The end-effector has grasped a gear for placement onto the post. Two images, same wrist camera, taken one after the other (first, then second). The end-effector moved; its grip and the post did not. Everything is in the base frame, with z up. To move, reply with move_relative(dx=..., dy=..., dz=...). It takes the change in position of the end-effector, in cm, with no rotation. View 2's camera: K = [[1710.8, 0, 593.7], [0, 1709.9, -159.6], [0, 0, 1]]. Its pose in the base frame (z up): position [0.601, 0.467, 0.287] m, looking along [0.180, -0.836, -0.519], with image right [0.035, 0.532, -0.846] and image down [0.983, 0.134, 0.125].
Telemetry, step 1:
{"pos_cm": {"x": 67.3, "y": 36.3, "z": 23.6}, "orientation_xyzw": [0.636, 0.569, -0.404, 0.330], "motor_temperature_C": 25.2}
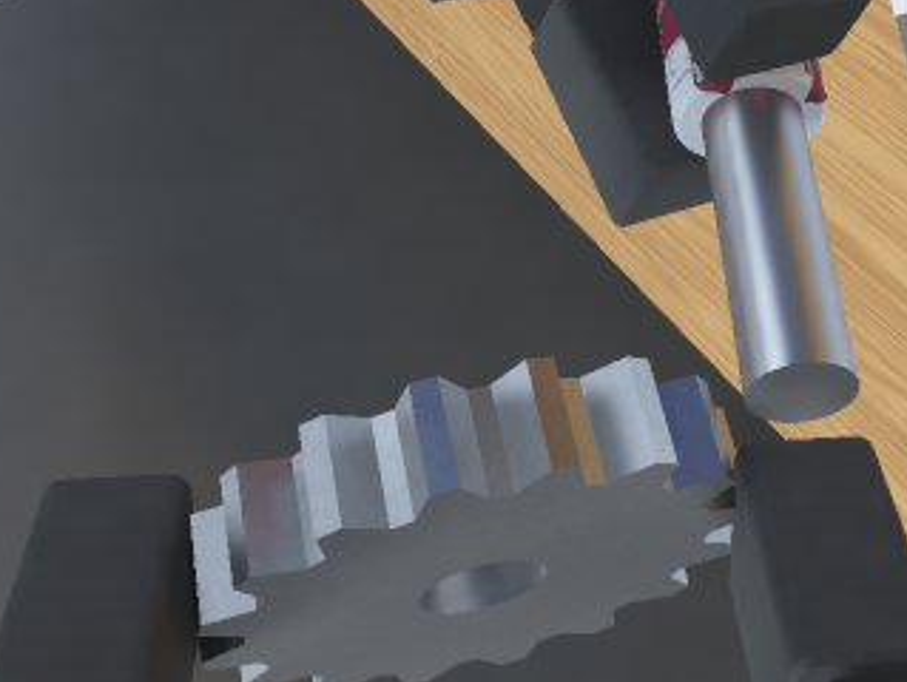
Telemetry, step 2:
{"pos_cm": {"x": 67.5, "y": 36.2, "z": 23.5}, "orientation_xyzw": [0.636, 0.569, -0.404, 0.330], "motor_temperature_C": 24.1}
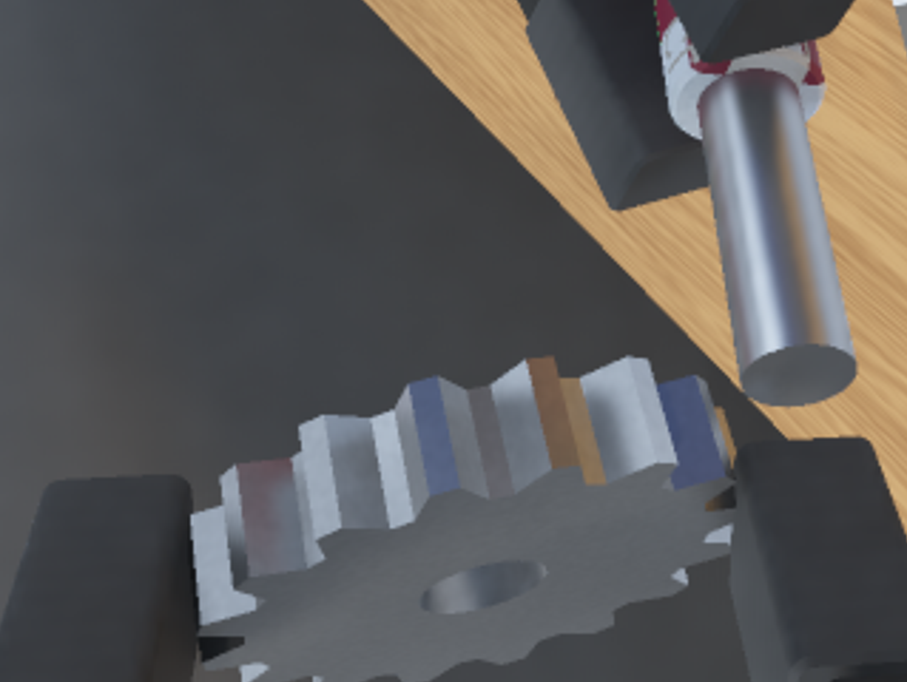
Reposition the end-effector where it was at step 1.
move_relative(dx=-0.2, dy=0.1, dz=0.1)
